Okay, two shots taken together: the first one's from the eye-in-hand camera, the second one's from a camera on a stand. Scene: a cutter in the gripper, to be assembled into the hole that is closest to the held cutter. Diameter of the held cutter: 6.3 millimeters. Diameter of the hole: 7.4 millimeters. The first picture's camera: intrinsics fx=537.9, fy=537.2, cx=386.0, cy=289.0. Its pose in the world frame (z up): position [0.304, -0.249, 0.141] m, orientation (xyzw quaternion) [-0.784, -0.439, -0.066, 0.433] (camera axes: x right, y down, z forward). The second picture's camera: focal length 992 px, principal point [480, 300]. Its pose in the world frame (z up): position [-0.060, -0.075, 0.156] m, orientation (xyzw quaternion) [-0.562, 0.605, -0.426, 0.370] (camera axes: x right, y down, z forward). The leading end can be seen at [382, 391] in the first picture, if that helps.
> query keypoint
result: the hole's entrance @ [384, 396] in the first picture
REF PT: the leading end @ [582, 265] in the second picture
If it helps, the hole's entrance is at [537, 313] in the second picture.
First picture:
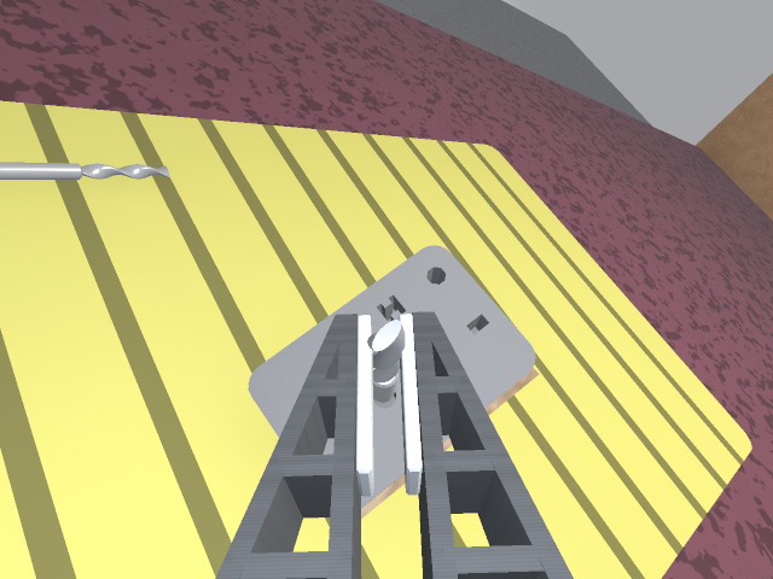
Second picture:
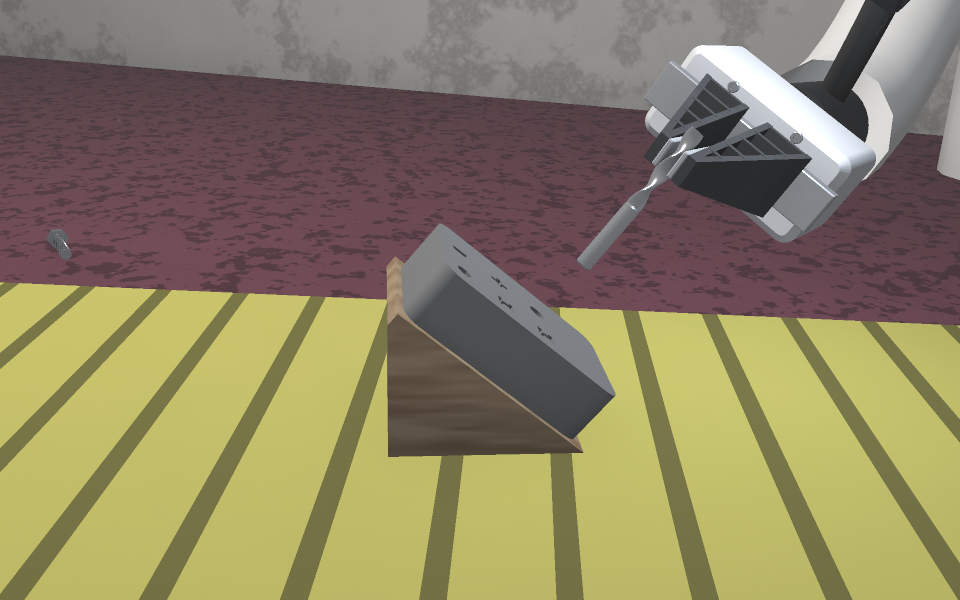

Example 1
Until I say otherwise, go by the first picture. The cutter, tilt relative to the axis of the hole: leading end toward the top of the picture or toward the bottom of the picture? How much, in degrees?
0.9° up
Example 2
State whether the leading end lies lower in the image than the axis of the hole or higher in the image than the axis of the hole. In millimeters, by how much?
2 mm lower
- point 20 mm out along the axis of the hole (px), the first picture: [382, 386]
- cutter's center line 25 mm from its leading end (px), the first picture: [383, 375]
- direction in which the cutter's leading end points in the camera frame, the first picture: [-0.02, 0.32, 0.95]
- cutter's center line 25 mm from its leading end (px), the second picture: [626, 214]
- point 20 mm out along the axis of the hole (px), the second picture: [573, 274]
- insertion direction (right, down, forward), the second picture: [-0.65, 0.72, 0.22]
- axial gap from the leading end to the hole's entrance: 24 mm
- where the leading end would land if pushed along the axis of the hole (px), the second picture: [538, 312]
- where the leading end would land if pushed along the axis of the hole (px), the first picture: [385, 402]
